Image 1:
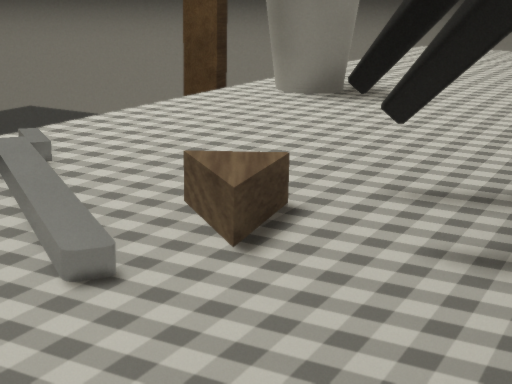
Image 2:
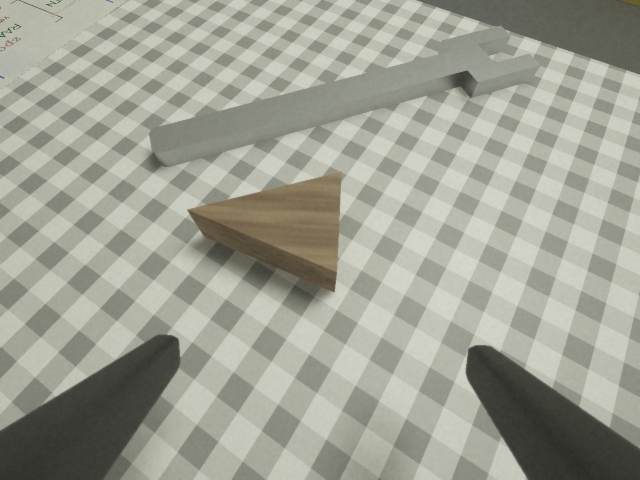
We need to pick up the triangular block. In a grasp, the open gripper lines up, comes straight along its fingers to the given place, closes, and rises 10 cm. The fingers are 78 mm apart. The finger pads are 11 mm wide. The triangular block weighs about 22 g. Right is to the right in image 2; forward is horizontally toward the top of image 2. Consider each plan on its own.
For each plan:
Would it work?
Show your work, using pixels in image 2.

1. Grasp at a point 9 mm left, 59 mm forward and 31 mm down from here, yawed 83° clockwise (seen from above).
Open fingertips: (295, 155) and (306, 314)
Their height above the table: 17 mm
Way in: clear.
The fingers overlap it by 13 mm from their tips.
Width at the pads: 37 mm
Once gripped, the pads press on it about 20° from head-on.
Weight: about 22 g
Center of mass: (290, 229)
The pads can hold that.
Answer: Yes.

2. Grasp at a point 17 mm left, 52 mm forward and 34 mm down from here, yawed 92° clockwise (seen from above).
Open fingertips: (269, 333) and (292, 169)
Their height above the table: 15 mm
Way in: clear.
The fingers overlap it by 16 mm from their tips.
Width at the pads: 31 mm
Once gripped, the pads press on it about 20° from head-on.
Weight: about 22 g
Center of mass: (290, 229)
The pads can hold that.
Answer: Yes.

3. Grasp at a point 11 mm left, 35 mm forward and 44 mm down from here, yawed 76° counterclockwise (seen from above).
Open fingertips: (264, 380) and (320, 213)
Their height above the table: 4 mm
Way in: a finger hits the triangular block at (339, 196).
Answer: No.

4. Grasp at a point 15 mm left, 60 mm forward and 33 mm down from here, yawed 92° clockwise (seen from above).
Open fingertips: (275, 312) and (297, 155)
Their height above the table: 16 mm
Way in: clear.
The fingers overlap it by 15 mm from their tips.
Width at the pads: 32 mm
Once gripped, the pads press on it about 20° from head-on.
Weight: about 22 g
Center of mass: (290, 229)
The pads can hold that.
Answer: Yes.

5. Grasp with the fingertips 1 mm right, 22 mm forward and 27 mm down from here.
Open fingertips: (219, 301) and (429, 307)
Their height above the table: 22 mm
Way in: clear.
Between the pads: nothing. They close 13 mm short of it.
Answer: No.
